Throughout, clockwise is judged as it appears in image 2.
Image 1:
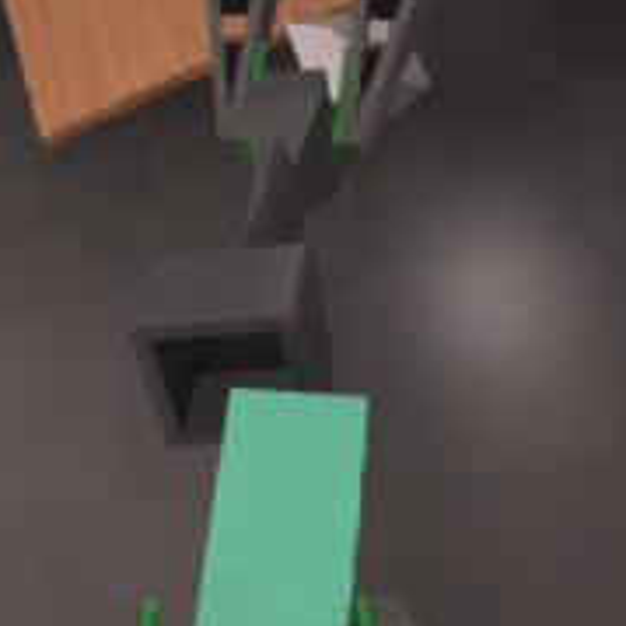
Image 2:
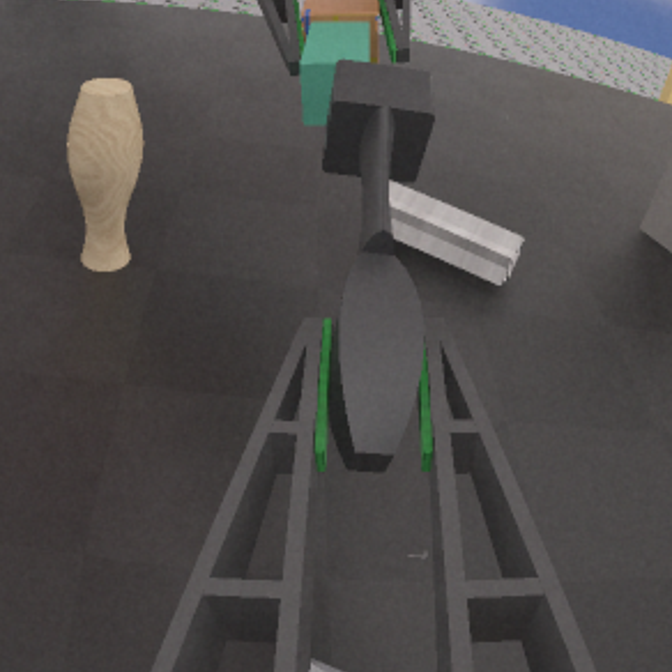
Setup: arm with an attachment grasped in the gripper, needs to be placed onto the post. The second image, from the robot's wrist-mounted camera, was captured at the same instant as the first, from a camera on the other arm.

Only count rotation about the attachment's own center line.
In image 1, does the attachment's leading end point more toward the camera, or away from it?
Toward
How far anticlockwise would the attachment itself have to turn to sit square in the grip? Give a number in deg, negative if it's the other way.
10
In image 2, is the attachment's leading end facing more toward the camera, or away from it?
Away
